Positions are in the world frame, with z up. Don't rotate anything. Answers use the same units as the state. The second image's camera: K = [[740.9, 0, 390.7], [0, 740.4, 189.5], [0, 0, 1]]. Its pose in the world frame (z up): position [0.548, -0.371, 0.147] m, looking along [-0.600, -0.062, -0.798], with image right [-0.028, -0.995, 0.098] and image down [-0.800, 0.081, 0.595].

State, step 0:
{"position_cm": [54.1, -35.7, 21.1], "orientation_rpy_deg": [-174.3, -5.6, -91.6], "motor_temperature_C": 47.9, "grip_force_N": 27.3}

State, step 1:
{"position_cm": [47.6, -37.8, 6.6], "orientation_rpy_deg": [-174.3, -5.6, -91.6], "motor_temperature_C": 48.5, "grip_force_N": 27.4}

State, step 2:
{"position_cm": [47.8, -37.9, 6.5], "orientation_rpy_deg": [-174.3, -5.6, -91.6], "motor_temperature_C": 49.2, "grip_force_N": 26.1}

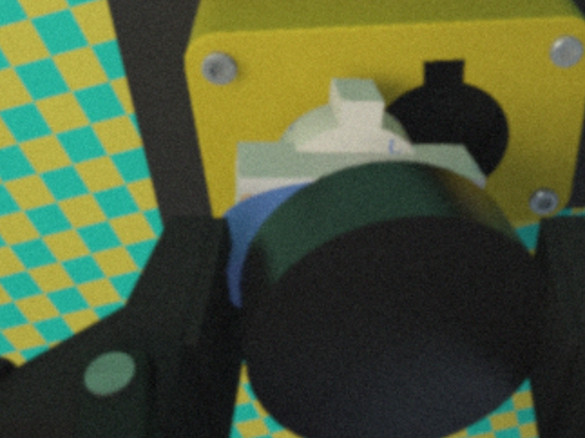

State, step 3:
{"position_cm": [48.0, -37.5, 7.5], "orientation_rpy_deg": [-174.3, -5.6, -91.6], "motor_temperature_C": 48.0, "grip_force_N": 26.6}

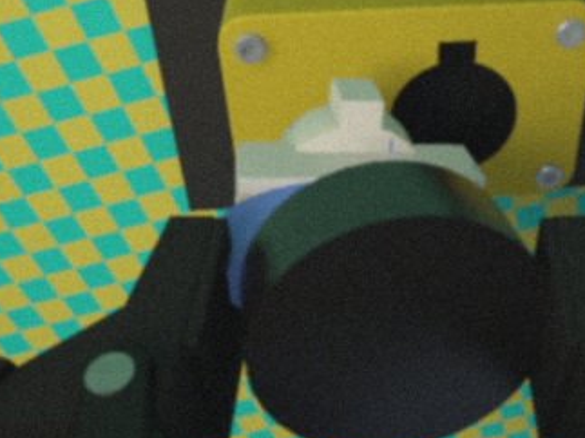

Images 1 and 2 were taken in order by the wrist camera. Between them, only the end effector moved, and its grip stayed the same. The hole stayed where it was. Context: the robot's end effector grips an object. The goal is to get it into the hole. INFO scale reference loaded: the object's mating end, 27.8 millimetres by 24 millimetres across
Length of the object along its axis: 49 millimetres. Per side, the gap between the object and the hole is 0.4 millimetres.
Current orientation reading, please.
[-174.3, -5.6, -91.6]
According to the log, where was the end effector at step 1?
[47.6, -37.8, 6.6]
